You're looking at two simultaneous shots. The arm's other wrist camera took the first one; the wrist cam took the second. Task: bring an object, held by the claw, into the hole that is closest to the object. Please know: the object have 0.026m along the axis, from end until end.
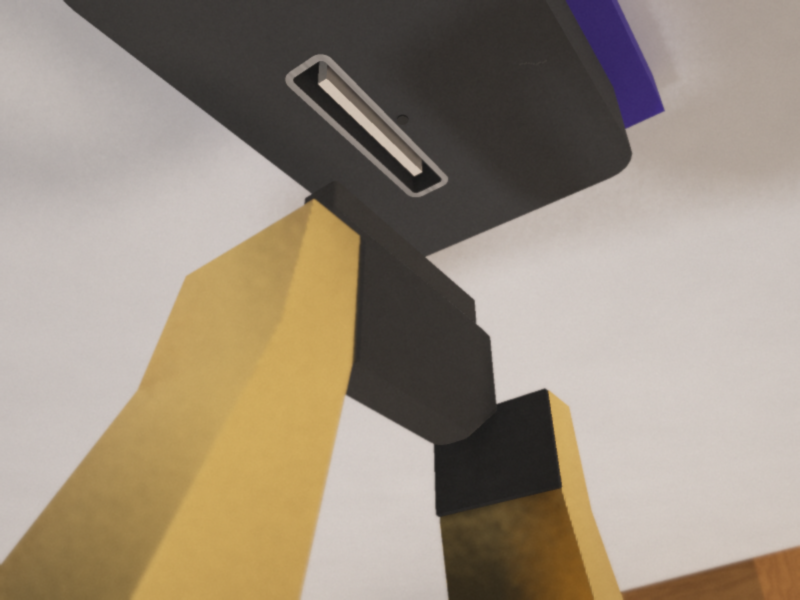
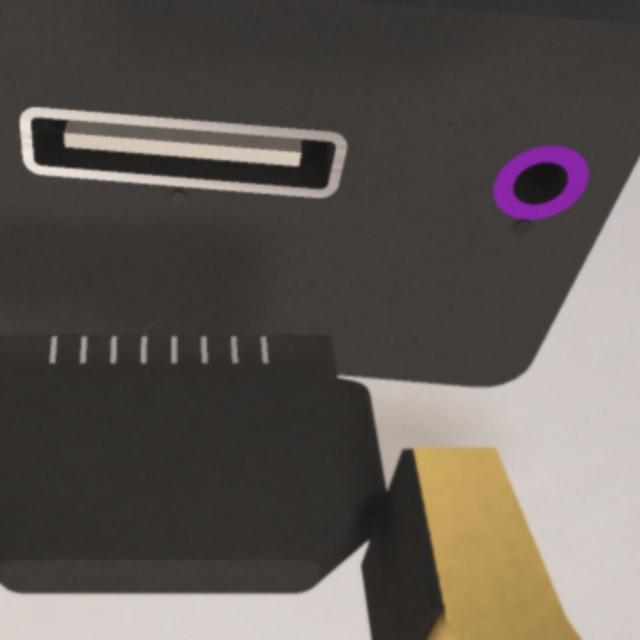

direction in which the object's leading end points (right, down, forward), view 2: [0.00, -0.80, 0.59]
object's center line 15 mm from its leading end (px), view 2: [159, 475]
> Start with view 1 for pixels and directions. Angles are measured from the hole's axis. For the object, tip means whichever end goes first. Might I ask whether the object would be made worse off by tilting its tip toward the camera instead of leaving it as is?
No
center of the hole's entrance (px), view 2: [181, 153]
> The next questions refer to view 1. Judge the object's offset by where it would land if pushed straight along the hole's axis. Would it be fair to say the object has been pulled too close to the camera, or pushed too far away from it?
pulled
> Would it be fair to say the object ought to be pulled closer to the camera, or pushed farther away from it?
pushed
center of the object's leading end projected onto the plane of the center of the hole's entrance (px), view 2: [178, 184]
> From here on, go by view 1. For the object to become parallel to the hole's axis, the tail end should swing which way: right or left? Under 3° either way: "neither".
neither
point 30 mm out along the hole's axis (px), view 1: [375, 275]
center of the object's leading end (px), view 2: [159, 353]
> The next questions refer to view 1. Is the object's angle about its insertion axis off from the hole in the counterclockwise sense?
Yes.
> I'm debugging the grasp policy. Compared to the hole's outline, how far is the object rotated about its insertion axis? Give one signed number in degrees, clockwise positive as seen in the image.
-2.0°
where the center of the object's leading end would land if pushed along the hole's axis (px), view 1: [394, 123]
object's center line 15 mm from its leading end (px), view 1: [397, 336]
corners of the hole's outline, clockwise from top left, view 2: [29, 115], [337, 141], [327, 190], [33, 165]
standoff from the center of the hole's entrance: 27.8 mm
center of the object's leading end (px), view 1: [398, 254]
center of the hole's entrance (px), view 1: [374, 134]
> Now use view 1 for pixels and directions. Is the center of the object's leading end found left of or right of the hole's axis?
right
